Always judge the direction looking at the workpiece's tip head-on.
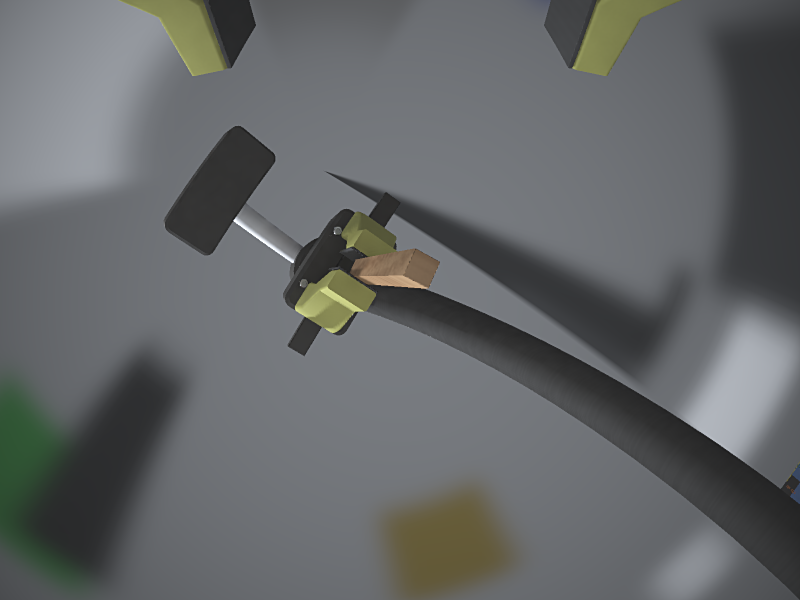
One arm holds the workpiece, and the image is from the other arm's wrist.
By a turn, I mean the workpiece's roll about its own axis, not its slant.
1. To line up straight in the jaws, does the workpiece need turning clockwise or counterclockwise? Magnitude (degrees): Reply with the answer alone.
7° clockwise
